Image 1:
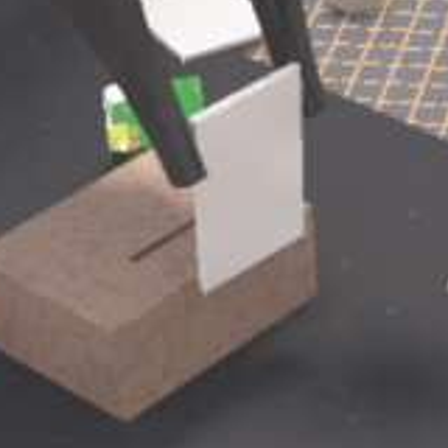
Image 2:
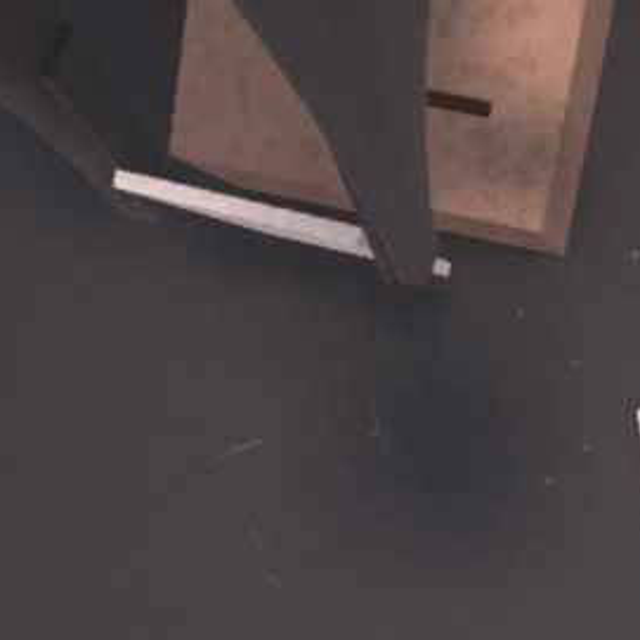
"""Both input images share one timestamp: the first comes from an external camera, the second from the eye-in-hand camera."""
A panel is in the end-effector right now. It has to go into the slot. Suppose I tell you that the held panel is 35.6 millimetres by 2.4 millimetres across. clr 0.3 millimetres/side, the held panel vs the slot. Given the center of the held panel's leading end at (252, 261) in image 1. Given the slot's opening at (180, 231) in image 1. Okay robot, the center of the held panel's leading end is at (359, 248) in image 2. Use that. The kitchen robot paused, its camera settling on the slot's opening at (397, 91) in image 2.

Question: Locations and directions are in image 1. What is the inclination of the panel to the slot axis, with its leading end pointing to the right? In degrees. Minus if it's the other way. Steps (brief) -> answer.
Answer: Leading end at (252, 261)
30 mm back along its center line: (248, 162)
If it were straight, that would be at (243, 161)
The difference has a component of 4.6 px to the right
At about 3.98 px/mm, that's 4.6 / 3.98 = 1.2 mm
Its back end leans asin(1.2 / 30) = 2° that way, so its leading end points to the left
Final answer: -2

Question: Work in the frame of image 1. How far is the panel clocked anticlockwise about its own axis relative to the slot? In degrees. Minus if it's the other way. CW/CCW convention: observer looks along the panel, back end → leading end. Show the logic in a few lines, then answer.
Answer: Across its leading end, its midline runs from (203, 291) to (300, 233)
Matched to the slot, that would run from (204, 291) to (299, 232)
So it's rolled about 1° clockwise
Final answer: -1

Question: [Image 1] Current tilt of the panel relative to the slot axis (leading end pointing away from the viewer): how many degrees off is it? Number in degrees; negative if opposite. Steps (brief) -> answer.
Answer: Leading end at (252, 261)
30 mm back along its center line: (248, 162)
If it were straight, that would be at (243, 161)
The difference has a component of 1.1 px toward the viewer
At about 2.09 px/mm, that's 1.1 / 2.09 = 0.5 mm
Its back end leans asin(0.5 / 30) = 1° that way, so its leading end points away from the viewer
Final answer: 1

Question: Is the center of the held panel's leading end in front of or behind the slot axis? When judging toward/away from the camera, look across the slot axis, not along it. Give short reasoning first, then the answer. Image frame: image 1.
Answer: Image 1: leading end at (252, 261), slot at (180, 231)
Image 2: leading end at (359, 248), slot at (397, 91)
Let g be the gap along the axis, d the offset away from image 1's camera, and s the offset to the right in image 1
s ≈ 18.4 mm
In image 1 it looks -10.0 mm out along the axis: 0.84 g + 0.54 d - 0.01 s = -10.0
In image 2 it looks -25.5 mm across the axis (right is positive): 0.99 d - 0.17 s = -25.5
Solving: g = 2.8 mm, d = -22.6 mm
Final answer: in front

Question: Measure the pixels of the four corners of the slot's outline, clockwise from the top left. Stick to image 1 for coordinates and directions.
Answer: (127, 258), (223, 200), (230, 203), (135, 262)

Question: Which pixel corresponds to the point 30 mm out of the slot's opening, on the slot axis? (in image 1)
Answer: (168, 133)

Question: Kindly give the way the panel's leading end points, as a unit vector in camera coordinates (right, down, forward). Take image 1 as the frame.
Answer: [0.04, 0.73, 0.69]

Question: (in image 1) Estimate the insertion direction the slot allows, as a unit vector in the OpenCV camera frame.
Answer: [0.08, 0.73, 0.68]

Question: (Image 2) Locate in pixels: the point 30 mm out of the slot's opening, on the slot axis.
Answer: (337, 30)

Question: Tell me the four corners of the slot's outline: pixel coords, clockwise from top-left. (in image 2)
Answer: (306, 64), (492, 101), (489, 118), (304, 81)

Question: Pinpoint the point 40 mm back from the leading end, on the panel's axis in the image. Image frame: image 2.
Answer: (266, 217)

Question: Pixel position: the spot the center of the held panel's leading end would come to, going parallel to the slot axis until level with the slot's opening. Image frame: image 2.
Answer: (364, 250)

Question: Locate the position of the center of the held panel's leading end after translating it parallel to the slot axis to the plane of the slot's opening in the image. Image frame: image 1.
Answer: (253, 271)

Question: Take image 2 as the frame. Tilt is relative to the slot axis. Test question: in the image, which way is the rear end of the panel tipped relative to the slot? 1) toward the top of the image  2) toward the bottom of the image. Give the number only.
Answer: 2

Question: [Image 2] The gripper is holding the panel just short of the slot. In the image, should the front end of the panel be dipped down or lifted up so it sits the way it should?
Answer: down
